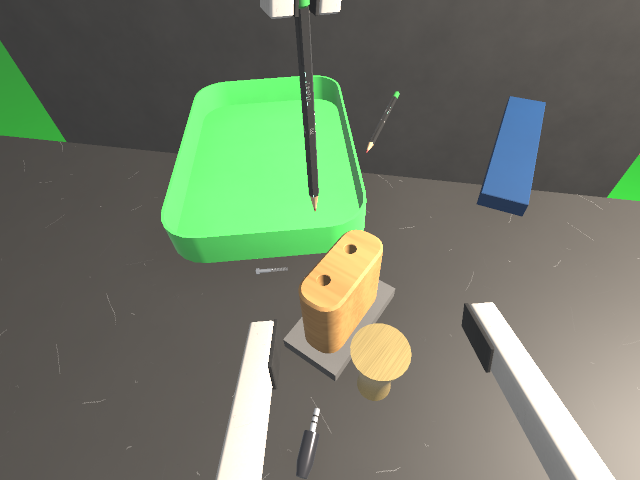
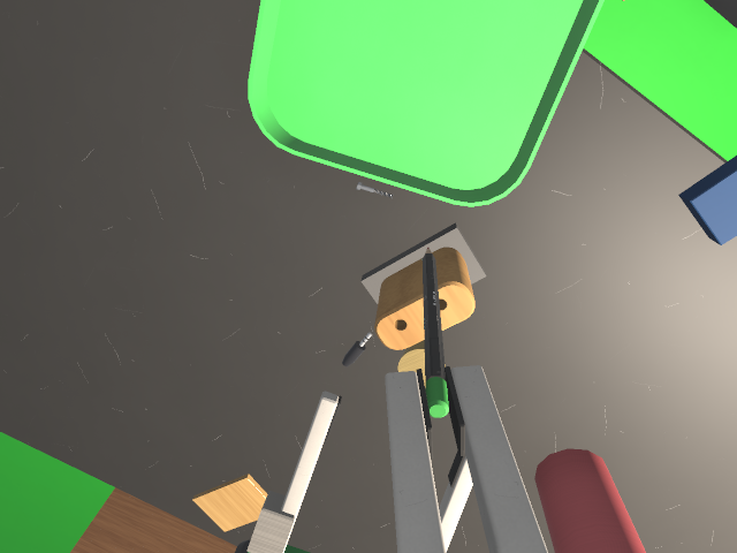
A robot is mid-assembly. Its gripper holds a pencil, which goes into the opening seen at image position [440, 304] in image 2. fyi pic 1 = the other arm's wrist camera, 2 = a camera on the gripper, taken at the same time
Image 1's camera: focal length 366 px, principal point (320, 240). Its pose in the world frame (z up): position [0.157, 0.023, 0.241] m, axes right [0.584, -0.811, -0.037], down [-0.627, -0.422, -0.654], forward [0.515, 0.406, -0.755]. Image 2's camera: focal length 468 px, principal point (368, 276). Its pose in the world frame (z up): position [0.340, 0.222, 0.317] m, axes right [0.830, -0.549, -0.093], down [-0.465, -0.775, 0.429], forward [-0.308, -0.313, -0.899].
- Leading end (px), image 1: (315, 211)
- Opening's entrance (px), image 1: (350, 248)
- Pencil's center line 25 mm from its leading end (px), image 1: (313, 183)
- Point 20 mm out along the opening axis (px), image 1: (350, 226)
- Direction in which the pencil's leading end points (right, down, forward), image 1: [0.04, 0.65, 0.76]
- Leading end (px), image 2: (428, 247)
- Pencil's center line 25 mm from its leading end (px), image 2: (429, 265)
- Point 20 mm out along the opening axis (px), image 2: (441, 321)
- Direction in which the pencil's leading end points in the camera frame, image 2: [0.09, -0.43, 0.90]
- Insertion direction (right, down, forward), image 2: [0.09, -0.43, 0.90]
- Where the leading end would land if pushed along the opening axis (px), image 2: (428, 246)
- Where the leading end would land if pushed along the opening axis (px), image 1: (315, 213)

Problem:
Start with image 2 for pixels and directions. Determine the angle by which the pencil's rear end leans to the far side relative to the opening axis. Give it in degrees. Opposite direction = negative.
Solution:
0

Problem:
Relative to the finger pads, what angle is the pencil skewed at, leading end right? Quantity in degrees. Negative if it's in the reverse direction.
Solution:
6

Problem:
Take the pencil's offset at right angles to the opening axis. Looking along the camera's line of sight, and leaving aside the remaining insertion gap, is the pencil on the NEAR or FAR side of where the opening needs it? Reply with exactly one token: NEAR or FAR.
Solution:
NEAR
